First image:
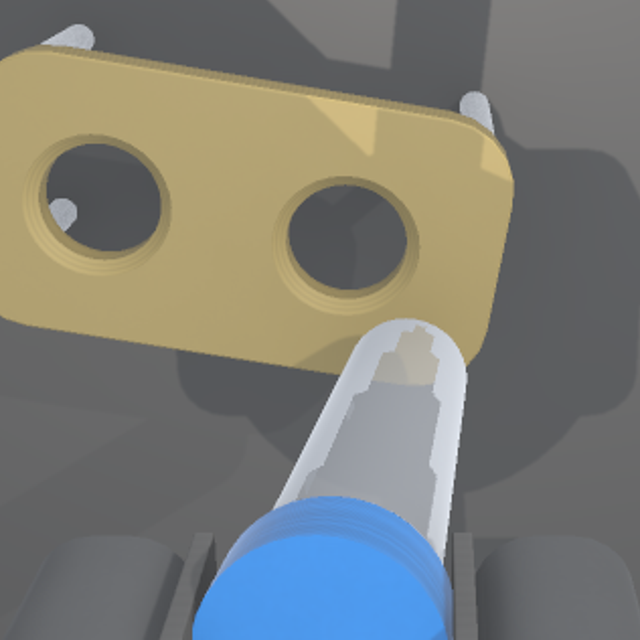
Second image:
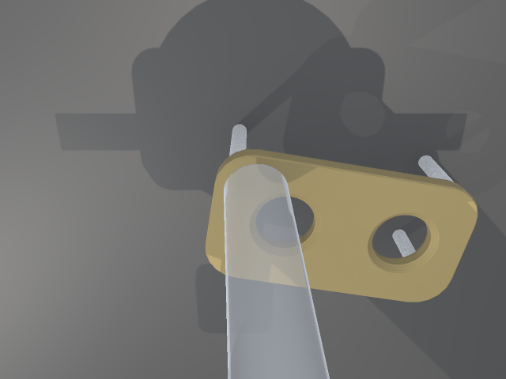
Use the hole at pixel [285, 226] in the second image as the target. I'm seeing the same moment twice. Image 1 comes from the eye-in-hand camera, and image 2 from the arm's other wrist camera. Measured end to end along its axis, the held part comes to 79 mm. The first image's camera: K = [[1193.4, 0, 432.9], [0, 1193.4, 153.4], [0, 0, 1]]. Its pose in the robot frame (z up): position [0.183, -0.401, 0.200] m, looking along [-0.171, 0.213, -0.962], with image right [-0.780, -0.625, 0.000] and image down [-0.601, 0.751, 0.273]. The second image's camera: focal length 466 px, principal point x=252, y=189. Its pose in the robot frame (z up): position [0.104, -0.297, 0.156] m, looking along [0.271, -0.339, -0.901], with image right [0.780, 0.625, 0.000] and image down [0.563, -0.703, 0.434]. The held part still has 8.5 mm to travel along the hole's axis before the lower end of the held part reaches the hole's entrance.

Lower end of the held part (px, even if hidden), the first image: x=407, y=375
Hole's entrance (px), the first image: x=345, y=247
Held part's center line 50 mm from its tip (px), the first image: x=364, y=513
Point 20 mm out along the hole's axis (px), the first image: x=334, y=300
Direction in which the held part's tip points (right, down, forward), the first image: [0.07, -0.10, 0.99]
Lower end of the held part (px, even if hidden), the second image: x=255, y=188
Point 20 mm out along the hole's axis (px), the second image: x=290, y=264
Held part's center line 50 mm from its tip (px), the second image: x=274, y=350
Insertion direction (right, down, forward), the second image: [0.00, -0.43, 0.90]
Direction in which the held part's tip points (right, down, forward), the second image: [-0.07, -0.59, 0.81]
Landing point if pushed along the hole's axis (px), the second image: x=255, y=175
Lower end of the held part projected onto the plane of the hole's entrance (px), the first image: x=408, y=349
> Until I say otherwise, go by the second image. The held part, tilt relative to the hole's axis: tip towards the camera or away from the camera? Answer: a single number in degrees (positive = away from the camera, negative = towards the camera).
-10
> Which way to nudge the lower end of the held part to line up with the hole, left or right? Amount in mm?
Right, 7.7 mm
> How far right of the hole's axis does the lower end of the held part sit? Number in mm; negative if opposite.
-7.7
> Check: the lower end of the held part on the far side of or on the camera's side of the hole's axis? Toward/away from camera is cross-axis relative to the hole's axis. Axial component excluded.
Camera's side
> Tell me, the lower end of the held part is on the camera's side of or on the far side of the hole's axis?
Camera's side
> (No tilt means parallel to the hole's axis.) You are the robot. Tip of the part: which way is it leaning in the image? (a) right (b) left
b
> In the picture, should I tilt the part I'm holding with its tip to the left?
No
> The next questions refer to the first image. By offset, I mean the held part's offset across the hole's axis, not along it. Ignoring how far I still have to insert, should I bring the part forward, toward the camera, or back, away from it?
I should bring it forward.
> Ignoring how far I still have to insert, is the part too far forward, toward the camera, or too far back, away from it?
It's too far back.
